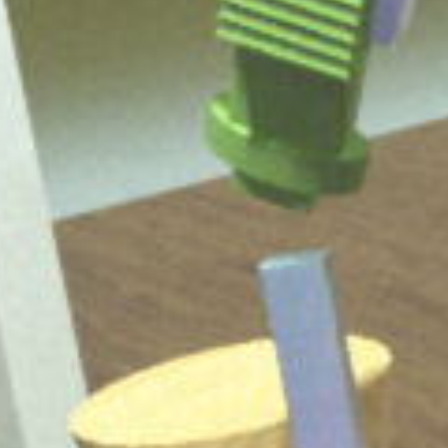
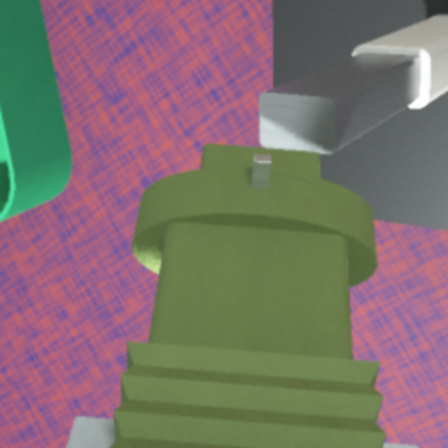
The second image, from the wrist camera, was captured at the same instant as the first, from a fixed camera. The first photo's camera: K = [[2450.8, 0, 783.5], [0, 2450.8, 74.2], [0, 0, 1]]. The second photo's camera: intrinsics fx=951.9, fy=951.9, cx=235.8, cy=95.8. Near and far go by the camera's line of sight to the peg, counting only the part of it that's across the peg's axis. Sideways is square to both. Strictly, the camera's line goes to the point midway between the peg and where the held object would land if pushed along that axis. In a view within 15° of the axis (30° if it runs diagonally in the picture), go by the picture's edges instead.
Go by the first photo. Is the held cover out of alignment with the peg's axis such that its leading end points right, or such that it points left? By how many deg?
left, 15°
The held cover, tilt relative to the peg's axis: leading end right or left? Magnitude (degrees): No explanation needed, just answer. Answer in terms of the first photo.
left, 15°
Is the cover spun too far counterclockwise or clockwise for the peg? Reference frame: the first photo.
Clockwise
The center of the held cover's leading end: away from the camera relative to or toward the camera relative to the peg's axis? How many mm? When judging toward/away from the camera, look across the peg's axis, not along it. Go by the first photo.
toward, 6 mm
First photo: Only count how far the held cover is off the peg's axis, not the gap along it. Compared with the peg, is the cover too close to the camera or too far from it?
Too close
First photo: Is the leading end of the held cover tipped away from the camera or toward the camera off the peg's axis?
away
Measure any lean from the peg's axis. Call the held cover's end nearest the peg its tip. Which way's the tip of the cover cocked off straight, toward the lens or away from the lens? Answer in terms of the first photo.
Away
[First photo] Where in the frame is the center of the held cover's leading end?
(281,184)
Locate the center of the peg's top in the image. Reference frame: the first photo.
(294,258)
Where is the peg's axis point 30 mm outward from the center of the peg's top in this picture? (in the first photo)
(273,146)
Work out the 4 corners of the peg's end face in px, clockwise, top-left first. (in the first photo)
(267,257), (331,248), (322,260), (257,269)
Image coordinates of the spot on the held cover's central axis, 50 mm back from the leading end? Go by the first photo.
(305,29)
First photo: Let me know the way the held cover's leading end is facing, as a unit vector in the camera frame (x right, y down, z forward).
[-0.24, 0.78, 0.58]
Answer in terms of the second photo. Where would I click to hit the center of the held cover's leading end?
(258,179)
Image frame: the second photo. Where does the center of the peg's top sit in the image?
(296,123)
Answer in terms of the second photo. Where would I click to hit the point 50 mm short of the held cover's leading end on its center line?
(246,409)
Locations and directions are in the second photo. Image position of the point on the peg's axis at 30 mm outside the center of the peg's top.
(227,157)
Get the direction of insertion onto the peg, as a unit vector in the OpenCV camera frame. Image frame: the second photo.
[0.47, -0.18, 0.87]
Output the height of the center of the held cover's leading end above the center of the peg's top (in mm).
21 mm
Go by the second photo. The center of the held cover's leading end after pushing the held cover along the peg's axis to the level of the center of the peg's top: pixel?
(304,153)
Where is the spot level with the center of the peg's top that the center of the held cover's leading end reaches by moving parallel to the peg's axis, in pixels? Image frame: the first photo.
(296,264)
